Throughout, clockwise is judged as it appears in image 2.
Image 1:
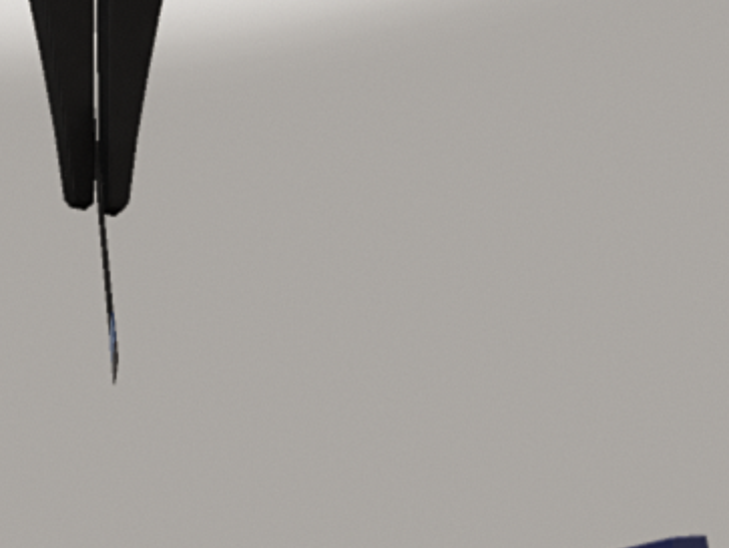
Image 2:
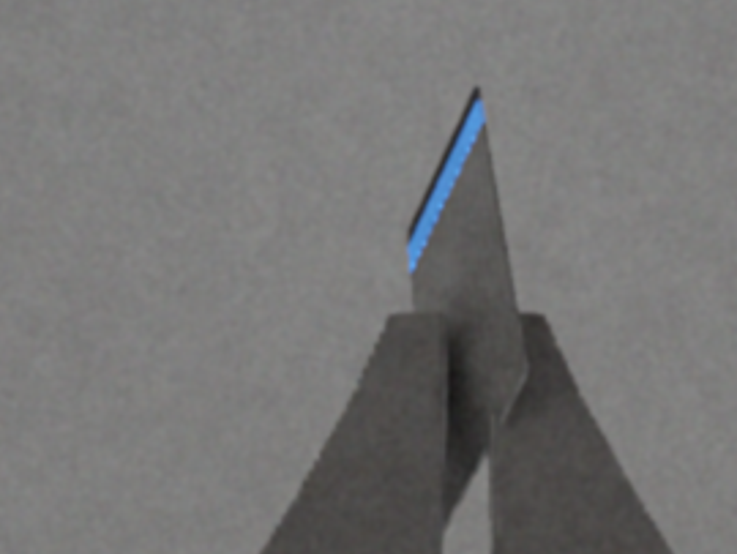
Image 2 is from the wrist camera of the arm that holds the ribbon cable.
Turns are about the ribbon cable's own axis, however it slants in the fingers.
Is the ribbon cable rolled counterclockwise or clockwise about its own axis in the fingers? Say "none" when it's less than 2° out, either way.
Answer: Clockwise
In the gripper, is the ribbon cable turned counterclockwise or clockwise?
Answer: Clockwise
